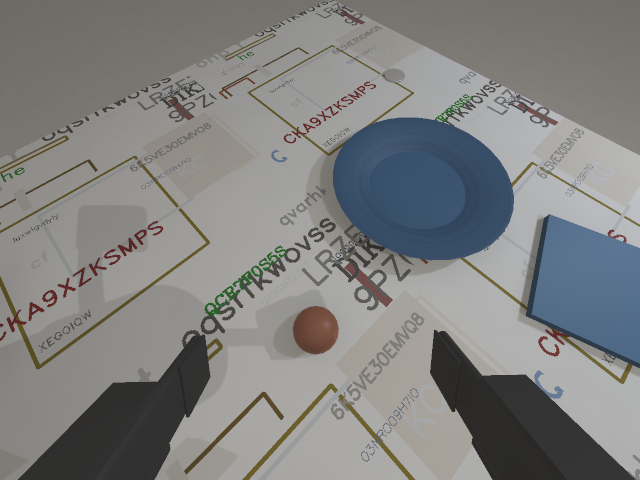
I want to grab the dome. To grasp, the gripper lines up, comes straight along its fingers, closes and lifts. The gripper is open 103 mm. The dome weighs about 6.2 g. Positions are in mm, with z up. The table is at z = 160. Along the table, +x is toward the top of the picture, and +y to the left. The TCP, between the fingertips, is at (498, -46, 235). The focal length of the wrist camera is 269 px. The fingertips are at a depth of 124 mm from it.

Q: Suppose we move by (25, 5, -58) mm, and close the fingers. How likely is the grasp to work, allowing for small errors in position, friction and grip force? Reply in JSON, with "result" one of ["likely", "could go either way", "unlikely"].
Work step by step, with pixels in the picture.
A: Open fingertips: (238, 322) and (386, 319)
Their height above the table: 17 mm
Way in: clear.
The fingers overlap it by 6 mm from their tips.
They meet a corner or a slope.
That's too steep for friction to hold.
Answer: {"result": "unlikely"}
